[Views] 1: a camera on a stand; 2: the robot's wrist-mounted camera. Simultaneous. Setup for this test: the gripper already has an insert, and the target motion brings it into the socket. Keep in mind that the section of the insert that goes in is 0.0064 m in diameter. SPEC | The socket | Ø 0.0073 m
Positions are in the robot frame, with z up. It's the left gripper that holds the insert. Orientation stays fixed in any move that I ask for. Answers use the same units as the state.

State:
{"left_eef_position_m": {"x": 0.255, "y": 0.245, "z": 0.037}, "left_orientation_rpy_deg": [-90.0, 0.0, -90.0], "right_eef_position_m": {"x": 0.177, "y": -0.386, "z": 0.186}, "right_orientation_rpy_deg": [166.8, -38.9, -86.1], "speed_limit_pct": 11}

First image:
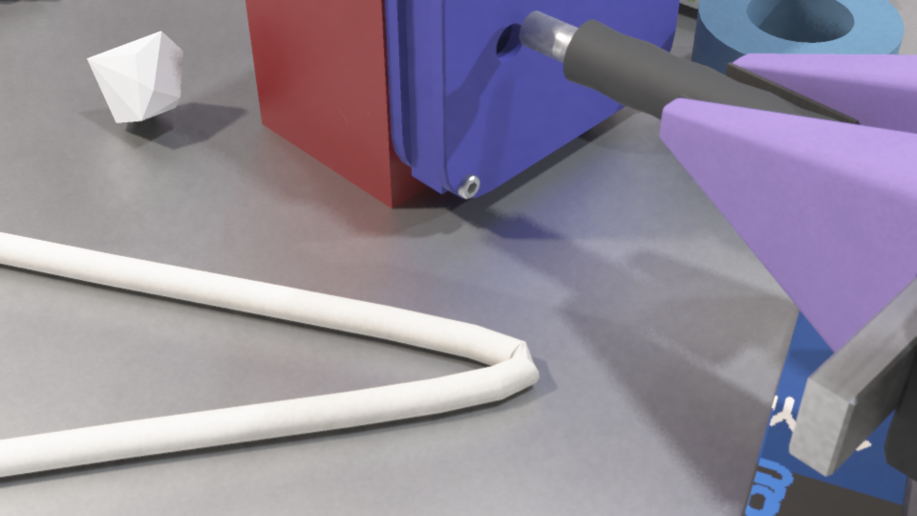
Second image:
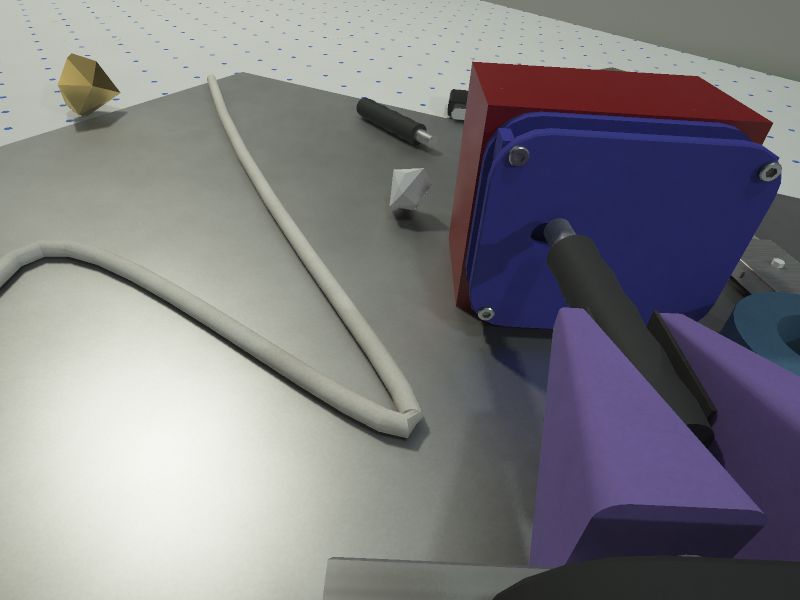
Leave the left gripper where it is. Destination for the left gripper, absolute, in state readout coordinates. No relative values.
{"x": 0.255, "y": 0.245, "z": 0.037}
